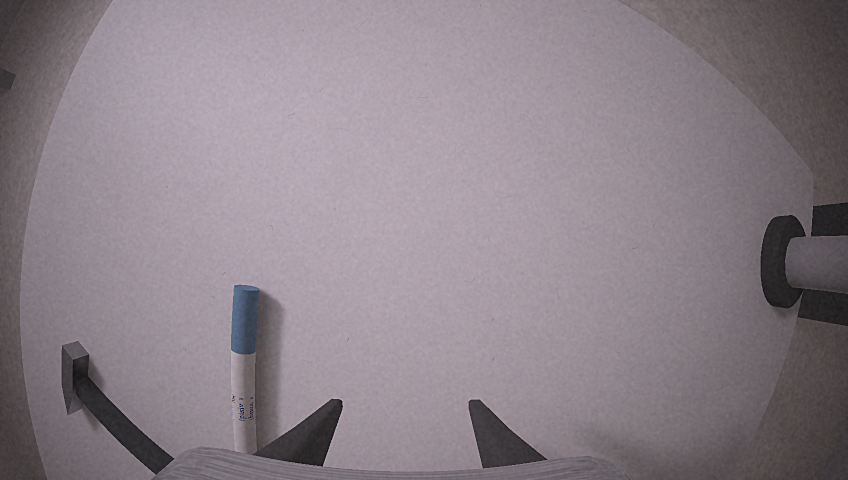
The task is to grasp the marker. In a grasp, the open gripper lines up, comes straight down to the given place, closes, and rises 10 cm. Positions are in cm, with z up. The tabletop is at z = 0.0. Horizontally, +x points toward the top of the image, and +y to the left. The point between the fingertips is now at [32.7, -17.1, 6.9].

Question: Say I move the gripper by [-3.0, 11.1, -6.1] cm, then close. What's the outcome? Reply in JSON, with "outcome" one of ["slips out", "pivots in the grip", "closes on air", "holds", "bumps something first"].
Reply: {"outcome": "holds"}
